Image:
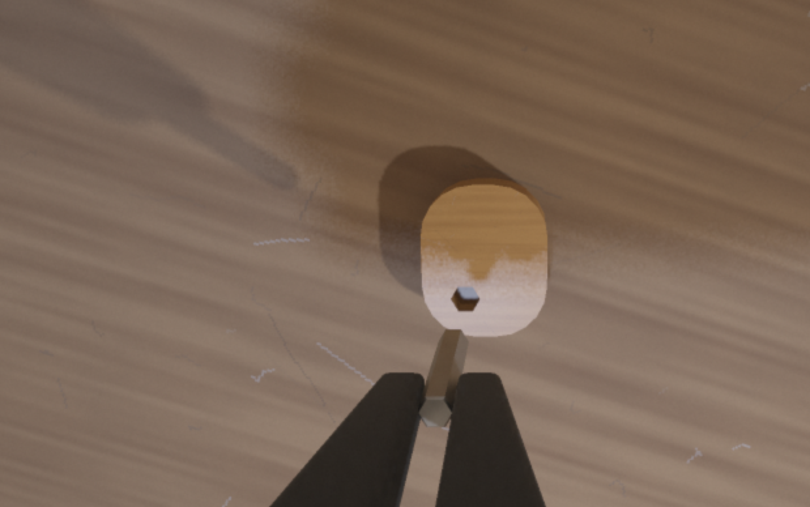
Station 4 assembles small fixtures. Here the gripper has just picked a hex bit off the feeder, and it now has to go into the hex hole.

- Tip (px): (453, 341)
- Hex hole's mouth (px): (465, 299)
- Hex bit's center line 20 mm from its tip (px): (443, 381)
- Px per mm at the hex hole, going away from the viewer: 4.6
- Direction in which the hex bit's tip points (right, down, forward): [0.02, -0.32, 0.95]
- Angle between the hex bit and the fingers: 1 deg
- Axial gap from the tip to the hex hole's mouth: 29.0 mm
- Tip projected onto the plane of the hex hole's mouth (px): (465, 299)
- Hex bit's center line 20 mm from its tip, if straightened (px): (442, 381)
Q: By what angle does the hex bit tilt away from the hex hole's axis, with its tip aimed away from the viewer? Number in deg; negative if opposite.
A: 0
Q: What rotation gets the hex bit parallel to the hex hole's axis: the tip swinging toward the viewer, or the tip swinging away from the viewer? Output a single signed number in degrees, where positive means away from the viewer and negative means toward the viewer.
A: 0
